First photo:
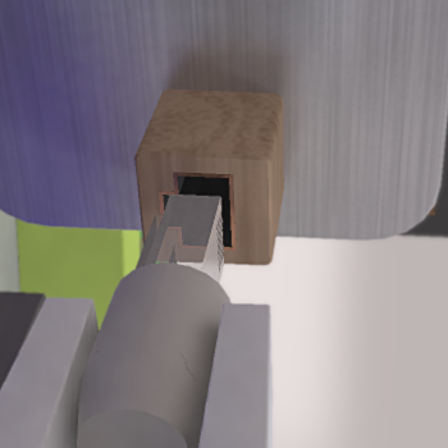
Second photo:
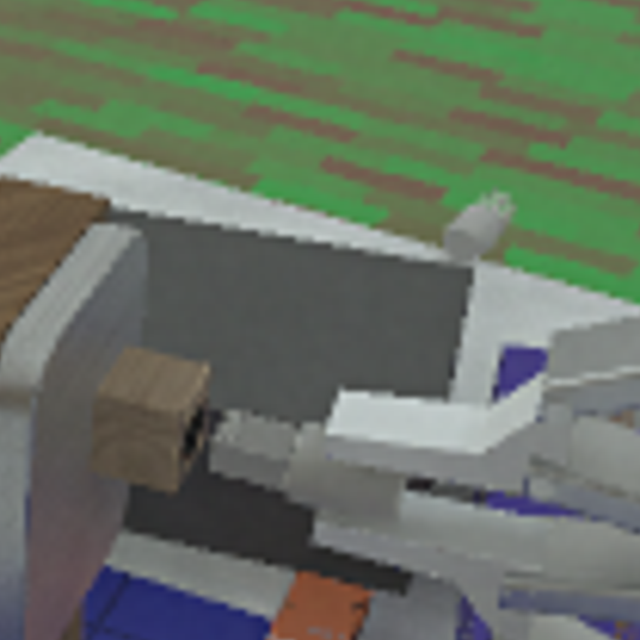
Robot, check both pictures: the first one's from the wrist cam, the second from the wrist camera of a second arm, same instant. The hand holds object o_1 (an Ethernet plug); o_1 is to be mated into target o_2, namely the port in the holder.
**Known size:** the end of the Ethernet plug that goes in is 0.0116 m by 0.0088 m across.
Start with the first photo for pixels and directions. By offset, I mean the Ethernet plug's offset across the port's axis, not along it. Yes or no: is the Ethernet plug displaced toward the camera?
Yes
